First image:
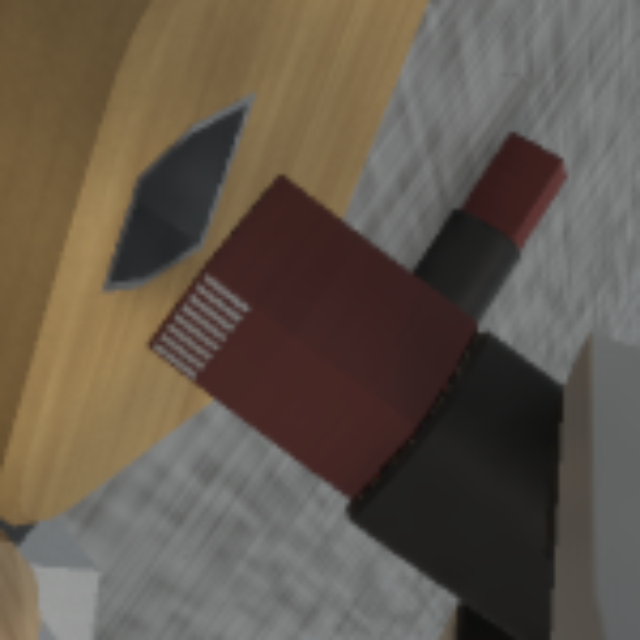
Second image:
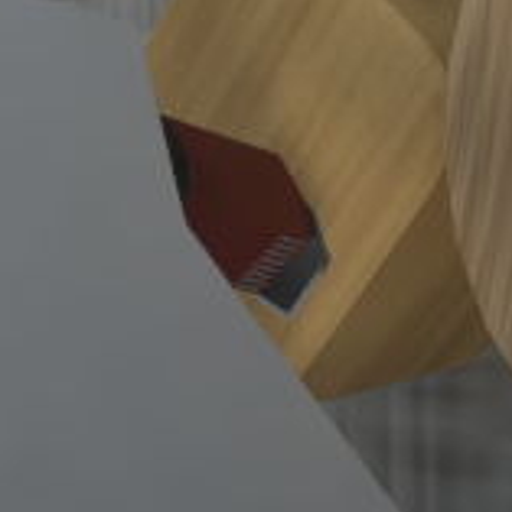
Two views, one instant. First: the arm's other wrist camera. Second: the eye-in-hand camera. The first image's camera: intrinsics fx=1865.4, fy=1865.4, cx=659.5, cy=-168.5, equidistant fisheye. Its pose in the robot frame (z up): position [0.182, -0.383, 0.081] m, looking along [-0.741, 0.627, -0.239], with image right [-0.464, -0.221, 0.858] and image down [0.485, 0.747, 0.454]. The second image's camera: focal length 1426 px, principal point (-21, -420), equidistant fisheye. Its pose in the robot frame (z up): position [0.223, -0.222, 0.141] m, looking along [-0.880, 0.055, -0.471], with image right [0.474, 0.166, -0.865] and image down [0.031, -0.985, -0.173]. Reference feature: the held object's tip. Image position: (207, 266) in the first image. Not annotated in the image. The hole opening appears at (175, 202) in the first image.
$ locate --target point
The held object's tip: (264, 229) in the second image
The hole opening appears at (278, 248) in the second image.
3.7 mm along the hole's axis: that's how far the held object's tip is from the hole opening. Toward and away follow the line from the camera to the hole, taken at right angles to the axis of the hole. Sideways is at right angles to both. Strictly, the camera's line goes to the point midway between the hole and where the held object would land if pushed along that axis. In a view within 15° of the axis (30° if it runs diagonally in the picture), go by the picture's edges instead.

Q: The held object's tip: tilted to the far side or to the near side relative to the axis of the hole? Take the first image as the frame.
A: near side

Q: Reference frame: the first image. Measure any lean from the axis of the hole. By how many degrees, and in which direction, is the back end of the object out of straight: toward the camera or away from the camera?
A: 17.4°, away from the camera

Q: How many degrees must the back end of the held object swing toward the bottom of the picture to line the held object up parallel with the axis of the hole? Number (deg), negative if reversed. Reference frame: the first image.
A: -4.5

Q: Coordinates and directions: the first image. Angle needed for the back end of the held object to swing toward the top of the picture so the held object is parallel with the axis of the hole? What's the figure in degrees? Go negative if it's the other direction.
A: 4.5

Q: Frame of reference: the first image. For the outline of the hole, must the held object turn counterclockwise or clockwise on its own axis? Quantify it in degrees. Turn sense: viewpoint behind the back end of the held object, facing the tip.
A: counterclockwise, 0.7 degrees

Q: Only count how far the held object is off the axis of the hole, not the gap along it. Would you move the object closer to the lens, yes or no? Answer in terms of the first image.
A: Yes

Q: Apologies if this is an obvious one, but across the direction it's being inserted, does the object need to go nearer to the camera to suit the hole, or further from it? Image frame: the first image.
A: nearer

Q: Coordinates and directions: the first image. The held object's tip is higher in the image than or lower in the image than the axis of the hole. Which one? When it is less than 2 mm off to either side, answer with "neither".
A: lower

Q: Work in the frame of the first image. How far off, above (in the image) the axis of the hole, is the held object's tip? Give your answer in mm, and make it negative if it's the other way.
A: -2

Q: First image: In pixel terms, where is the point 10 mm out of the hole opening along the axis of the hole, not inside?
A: (292, 279)

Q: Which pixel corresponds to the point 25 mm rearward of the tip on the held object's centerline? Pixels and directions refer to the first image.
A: (497, 482)

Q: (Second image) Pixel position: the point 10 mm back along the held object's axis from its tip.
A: (195, 209)

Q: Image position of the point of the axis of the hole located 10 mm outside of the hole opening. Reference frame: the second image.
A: (206, 258)

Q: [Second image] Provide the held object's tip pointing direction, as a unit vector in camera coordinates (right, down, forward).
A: [0.81, 0.46, 0.36]

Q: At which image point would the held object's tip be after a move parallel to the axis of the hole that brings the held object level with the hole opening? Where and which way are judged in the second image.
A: (290, 226)

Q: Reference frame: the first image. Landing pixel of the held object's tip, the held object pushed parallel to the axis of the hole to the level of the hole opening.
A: (165, 238)
